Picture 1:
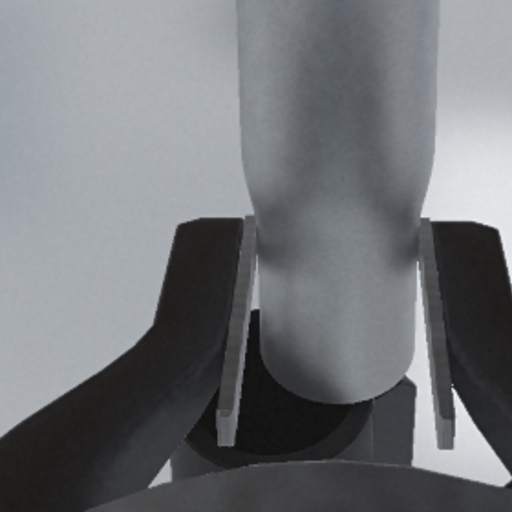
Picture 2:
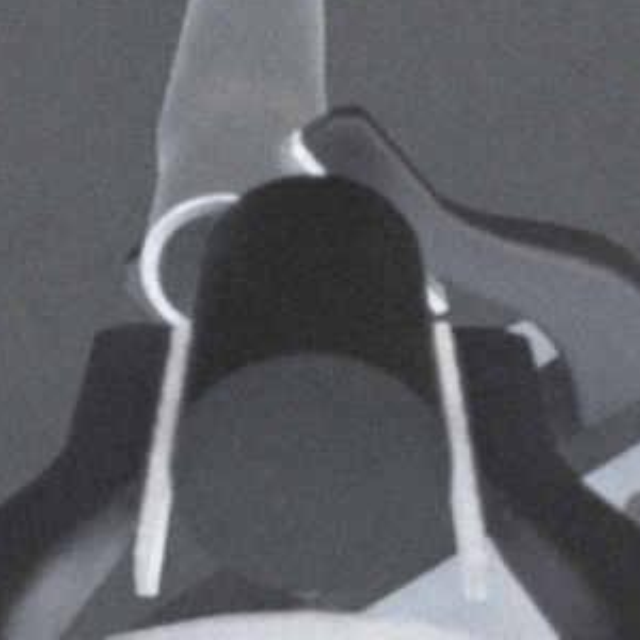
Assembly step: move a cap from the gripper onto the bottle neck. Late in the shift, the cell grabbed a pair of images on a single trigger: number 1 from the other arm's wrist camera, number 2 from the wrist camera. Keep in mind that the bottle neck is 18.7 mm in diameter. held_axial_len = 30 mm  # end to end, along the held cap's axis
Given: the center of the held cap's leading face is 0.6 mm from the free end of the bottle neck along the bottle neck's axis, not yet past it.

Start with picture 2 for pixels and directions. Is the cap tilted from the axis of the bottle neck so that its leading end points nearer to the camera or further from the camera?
Further
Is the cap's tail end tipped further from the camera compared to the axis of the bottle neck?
No
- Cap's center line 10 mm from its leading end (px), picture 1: (271, 446)
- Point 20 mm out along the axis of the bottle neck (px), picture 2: (211, 404)
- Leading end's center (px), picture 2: (312, 272)
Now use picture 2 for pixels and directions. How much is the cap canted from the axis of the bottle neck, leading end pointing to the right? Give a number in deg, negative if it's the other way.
0
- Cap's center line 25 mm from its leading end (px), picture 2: (311, 436)
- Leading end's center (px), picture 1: (271, 382)
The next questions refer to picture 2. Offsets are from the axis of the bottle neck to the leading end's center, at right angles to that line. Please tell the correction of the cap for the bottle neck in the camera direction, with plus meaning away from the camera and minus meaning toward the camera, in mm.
+1.1 mm
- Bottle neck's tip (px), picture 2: (226, 272)
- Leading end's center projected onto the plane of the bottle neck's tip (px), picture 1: (271, 378)
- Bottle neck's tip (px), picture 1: (337, 344)
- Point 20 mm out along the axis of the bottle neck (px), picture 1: (337, 471)
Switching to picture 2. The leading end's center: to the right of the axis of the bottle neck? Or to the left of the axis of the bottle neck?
Right
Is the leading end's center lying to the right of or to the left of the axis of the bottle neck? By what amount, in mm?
Right, 9.3 mm
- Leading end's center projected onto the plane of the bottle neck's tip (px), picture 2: (312, 268)
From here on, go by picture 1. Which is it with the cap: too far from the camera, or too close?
Too close to the camera, 5.0 mm.
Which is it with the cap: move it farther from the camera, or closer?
Move it farther from the camera, 5.0 mm.
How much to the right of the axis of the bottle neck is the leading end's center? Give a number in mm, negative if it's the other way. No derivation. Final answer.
-7.9
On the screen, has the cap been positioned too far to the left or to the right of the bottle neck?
It has been positioned too far to the left.
